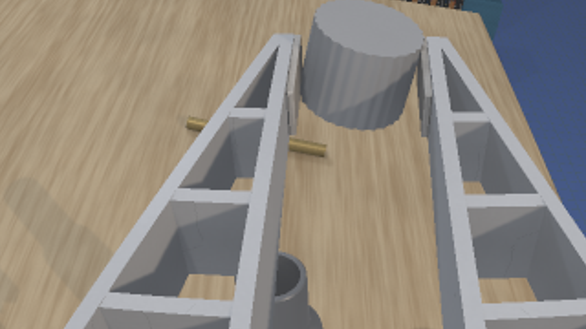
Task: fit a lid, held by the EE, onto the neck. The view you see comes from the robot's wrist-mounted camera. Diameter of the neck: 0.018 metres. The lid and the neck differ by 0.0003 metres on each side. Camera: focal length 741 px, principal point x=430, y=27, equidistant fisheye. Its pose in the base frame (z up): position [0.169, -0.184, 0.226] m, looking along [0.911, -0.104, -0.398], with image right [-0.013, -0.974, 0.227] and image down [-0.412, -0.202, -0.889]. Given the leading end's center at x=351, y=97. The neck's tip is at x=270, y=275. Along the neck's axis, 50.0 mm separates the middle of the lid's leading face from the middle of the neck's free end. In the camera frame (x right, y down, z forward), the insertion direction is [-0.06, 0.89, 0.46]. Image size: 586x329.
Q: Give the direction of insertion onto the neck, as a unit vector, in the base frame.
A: [0.05, -0.17, -0.98]
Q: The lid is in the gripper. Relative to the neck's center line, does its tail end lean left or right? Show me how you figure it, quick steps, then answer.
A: Leading end at x=351, y=97
10 mm back along its center line: x=361, y=57
If it were straight, that would be at x=351, y=56
The difference has a component of 9.8 px right
At about 4.87 px/mm, that's 9.8 / 4.87 = 2.0 mm
Its tail end leans asin(2.0 / 10) = 12° that way, so its leading end points left
=> right
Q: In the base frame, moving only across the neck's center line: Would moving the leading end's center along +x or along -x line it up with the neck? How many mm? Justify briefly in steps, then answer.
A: Move right ≈ -20.1 mm, along [0.15, -0.97, 0.17]
Move farther from the camera ≈ -3.0 mm, along [0.99, 0.16, 0.03]
x: -20.1 × 0.15 + -3.0 × 0.99 = -6.0 mm
=> 6.0 mm -x
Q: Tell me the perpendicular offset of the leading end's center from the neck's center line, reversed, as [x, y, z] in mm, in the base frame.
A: [-6.0, 19.1, -3.5]
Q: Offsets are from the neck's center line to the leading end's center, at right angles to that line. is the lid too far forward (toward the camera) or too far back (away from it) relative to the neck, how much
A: too far back, 3.0 mm
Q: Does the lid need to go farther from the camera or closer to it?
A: Closer to the camera, by 3.0 mm.
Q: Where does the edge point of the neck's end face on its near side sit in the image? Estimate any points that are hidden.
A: x=270, y=301
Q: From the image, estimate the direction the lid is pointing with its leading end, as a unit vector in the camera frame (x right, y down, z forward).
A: [-0.27, 0.86, 0.45]
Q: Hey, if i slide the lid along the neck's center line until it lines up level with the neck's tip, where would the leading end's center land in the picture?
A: x=350, y=263
